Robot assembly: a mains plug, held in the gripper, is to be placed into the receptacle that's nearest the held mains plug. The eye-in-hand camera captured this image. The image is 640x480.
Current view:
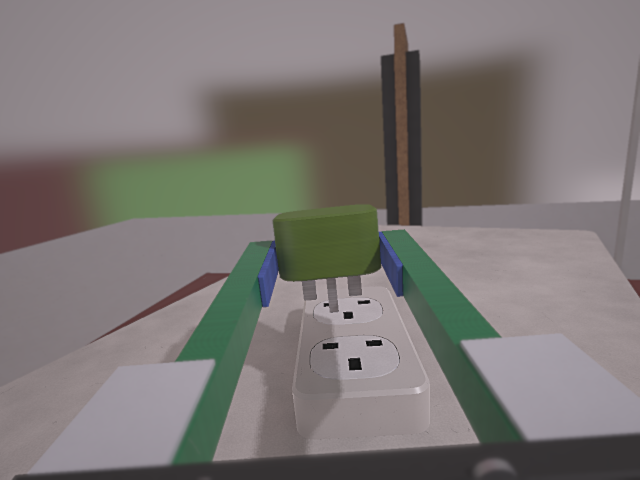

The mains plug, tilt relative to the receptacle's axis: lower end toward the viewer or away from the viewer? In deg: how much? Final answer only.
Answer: toward, 4°
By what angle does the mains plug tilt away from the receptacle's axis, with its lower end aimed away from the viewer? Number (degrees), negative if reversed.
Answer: -4
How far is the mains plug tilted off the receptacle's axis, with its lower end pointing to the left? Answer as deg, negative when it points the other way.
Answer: -1
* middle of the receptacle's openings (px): x=353, y=354
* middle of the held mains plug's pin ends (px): x=333, y=303
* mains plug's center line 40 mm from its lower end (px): x=324, y=218
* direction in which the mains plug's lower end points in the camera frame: [0.10, 0.98, 0.18]
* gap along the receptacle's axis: 26.8 mm
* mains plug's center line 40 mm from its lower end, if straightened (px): x=326, y=219
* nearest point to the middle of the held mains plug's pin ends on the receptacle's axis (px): x=350, y=303
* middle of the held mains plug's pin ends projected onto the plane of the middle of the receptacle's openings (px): x=337, y=355
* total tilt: 4°
